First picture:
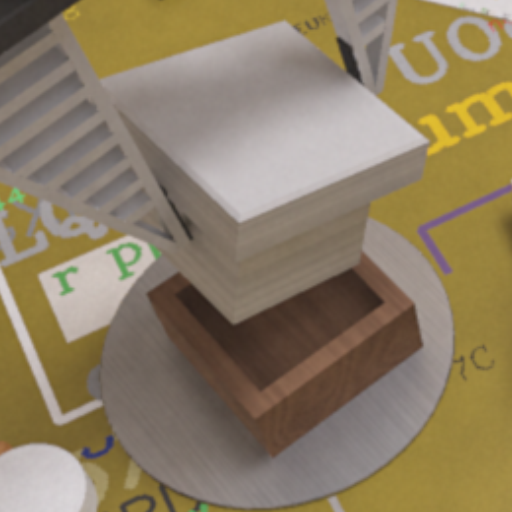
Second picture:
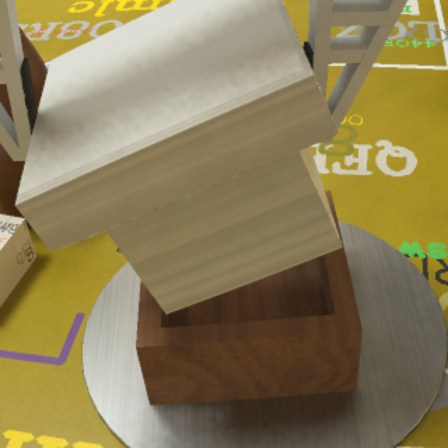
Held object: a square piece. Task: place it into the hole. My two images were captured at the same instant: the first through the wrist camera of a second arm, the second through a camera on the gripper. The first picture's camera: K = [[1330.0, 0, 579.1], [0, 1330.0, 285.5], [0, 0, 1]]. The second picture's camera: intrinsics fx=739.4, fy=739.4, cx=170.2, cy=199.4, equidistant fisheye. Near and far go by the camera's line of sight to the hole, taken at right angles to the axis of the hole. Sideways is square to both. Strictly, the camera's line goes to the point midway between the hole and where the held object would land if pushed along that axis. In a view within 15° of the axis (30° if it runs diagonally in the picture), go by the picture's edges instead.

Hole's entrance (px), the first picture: (279, 298)
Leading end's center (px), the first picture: (250, 246)
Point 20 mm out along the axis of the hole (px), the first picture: (263, 251)
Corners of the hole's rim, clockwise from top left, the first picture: (174, 294), (297, 212), (385, 302), (260, 392)
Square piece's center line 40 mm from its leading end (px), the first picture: (264, 113)
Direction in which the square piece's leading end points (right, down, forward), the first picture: [-0.24, 0.70, 0.67]
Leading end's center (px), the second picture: (242, 222)
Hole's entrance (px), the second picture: (243, 261)
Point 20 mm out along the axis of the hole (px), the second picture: (237, 192)
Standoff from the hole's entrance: 16.6 mm
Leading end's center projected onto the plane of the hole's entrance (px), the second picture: (247, 279)
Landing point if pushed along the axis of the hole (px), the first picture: (264, 285)
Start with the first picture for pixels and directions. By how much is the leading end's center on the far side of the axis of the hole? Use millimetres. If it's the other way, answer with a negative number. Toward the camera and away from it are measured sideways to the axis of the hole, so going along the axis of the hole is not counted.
5.3
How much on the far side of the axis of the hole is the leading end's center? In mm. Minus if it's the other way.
5.3
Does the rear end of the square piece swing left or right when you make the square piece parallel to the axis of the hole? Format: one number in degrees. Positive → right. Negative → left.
-18
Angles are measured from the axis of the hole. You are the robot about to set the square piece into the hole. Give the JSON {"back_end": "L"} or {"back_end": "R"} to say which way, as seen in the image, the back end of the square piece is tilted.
{"back_end": "R"}
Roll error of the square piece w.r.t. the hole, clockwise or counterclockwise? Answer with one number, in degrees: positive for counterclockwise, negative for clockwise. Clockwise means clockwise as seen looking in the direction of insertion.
3
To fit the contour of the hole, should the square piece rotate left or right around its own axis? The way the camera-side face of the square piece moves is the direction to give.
Left
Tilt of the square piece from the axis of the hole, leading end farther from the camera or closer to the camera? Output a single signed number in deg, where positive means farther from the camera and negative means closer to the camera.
-6
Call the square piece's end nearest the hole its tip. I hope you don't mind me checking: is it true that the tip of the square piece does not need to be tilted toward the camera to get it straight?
Yes
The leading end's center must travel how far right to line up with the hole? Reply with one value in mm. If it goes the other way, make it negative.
2.4
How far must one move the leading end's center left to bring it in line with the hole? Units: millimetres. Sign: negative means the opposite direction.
-2.4
